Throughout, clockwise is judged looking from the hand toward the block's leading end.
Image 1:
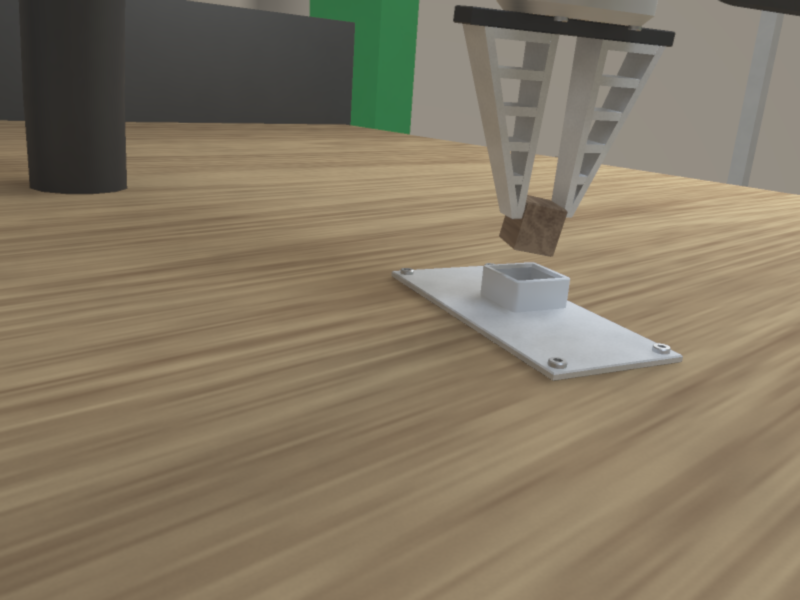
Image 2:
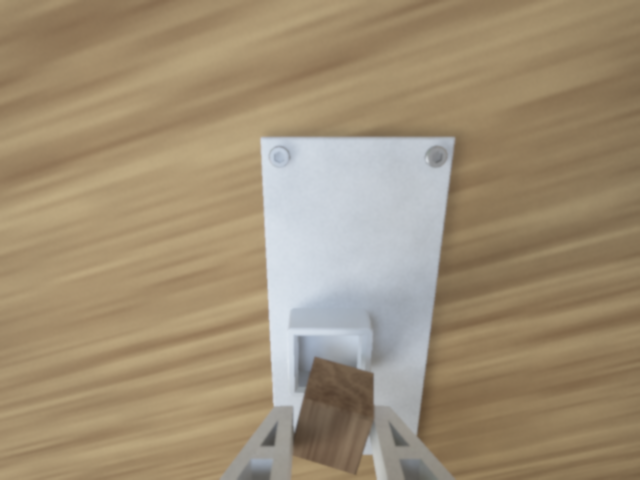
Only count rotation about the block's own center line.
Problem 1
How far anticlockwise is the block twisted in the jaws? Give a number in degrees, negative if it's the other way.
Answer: -12.6
